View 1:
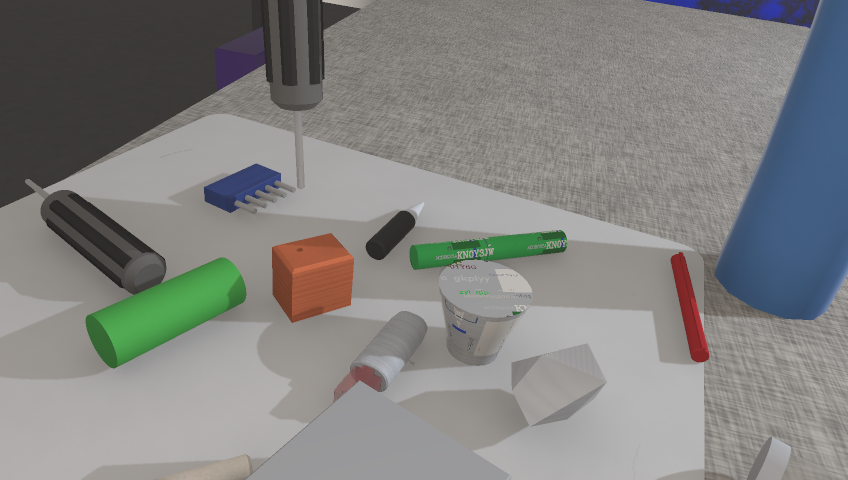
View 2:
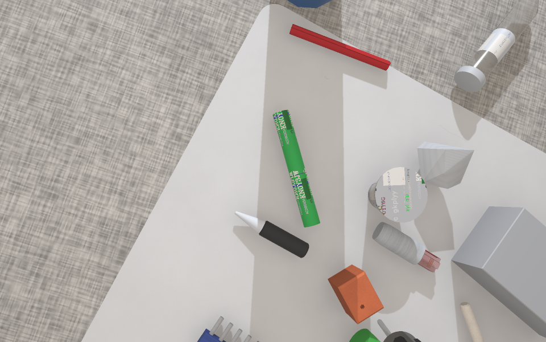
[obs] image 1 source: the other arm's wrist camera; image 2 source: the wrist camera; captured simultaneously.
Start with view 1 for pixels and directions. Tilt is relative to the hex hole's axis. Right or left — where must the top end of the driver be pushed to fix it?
It must be pushed to the right.
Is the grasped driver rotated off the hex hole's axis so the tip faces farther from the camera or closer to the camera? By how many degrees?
closer, 7.2°
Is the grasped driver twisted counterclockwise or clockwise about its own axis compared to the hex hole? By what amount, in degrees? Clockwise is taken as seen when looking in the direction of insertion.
Unclear from this view: somewhere between 38.0° clockwise and 16.0° counterclockwise. I'd look again from closer, or from another side.
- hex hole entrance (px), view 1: [299, 249]
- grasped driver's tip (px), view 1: [301, 187]
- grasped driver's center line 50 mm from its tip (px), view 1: [295, 60]
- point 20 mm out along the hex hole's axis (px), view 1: [300, 209]
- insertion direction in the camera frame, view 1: [-0.12, 0.84, 0.53]
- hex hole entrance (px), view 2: [362, 306]
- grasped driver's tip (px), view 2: [379, 321]
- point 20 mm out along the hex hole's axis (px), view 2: [374, 316]
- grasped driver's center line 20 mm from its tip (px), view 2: [390, 336]
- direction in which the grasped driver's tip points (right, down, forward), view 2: [0.00, 0.00, 1.00]
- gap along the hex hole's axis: 29.7 mm
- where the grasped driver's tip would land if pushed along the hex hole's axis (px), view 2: [361, 306]
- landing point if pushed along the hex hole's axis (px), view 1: [300, 248]
